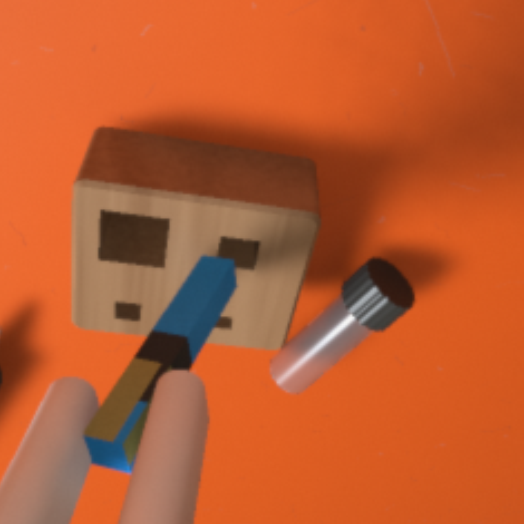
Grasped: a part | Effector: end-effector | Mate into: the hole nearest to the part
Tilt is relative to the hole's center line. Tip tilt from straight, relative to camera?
2.3° away from the camera.
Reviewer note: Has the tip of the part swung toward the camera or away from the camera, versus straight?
The tip has swung 2.3° away from the camera.
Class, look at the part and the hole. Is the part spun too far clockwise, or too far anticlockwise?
anticlockwise
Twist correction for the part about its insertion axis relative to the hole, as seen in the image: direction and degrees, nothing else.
clockwise 15.0°
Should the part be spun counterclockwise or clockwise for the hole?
Clockwise
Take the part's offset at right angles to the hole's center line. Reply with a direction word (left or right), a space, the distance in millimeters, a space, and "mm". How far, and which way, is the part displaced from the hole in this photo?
left 3.8 mm
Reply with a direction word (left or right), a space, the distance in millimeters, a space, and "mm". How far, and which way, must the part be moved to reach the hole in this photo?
right 3.8 mm
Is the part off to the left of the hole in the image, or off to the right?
It's off to the left.
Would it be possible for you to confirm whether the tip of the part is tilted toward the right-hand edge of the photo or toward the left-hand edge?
It is tilted toward the right-hand edge.
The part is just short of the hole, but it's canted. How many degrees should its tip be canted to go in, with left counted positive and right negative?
+18.8°
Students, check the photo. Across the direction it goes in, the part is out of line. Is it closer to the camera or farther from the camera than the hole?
Farther
